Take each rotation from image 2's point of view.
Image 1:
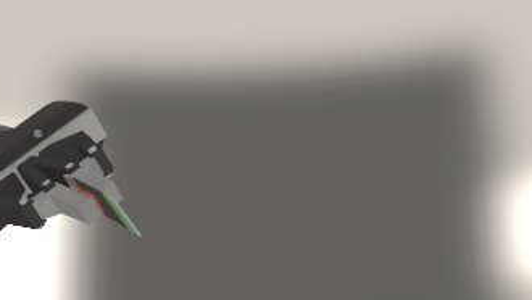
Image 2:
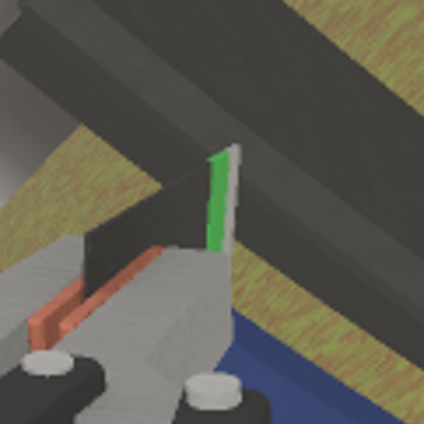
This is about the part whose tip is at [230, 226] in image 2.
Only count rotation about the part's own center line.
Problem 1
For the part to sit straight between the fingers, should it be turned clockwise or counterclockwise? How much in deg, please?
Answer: 6° counterclockwise
